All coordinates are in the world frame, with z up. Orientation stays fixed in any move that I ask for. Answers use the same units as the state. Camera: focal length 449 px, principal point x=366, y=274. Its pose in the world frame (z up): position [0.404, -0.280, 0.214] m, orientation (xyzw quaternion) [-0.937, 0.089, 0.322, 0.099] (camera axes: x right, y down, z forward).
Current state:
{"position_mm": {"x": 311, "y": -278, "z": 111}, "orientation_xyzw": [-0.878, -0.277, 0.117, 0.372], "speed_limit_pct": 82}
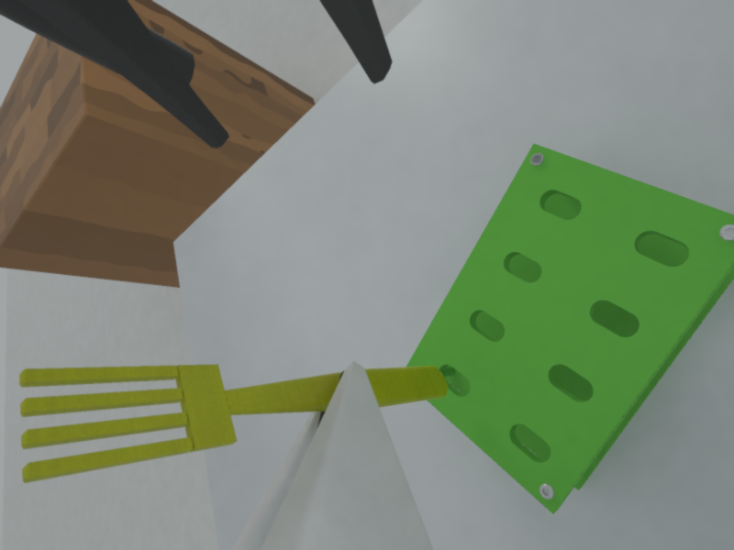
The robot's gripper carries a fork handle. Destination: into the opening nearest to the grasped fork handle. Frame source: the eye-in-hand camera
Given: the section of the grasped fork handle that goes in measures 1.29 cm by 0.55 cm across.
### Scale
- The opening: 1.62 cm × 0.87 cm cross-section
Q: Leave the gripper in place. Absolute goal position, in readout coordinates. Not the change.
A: {"x": 311, "y": -278, "z": 111}

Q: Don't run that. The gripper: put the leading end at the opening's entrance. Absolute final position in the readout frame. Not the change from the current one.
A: {"x": 310, "y": -278, "z": 100}
